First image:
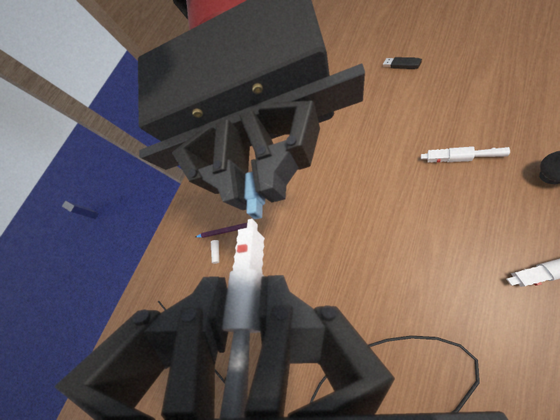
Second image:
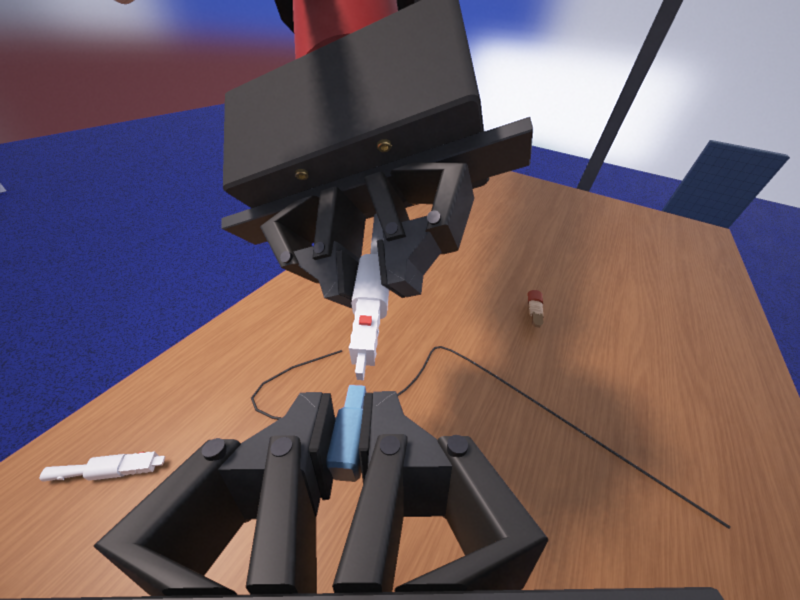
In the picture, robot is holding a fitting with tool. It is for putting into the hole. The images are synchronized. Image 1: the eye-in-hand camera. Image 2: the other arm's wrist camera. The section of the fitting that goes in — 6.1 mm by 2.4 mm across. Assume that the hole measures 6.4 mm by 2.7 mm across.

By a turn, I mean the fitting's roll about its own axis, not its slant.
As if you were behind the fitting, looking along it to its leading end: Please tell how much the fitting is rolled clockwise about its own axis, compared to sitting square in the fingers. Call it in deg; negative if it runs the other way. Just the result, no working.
-22

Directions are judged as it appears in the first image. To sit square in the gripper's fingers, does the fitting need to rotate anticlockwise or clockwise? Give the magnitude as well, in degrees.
Clockwise, 22°

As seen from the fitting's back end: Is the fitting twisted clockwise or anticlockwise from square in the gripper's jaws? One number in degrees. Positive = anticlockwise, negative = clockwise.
22

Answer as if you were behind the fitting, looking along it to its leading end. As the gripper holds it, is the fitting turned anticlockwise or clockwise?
Anticlockwise
